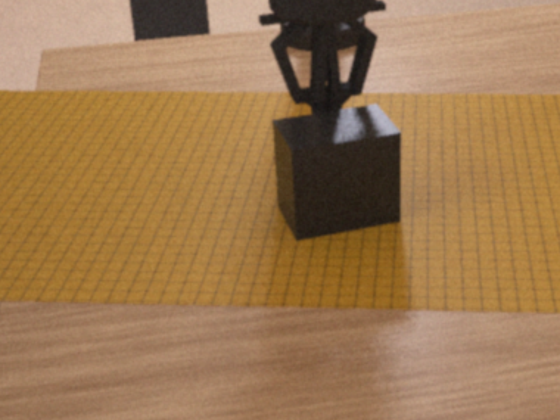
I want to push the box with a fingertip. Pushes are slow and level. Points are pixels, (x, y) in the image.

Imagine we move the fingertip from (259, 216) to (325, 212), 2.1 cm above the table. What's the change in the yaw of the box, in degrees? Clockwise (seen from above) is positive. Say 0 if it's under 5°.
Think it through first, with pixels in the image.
In the image, it goes mostly right.
The center of mass is at (337, 171). Projected to the push's height, it's at (337, 189).
The push's line passes below the center of mass.
Pushing right, below the center of mass, turns it counterclockwise.
Answer: -32
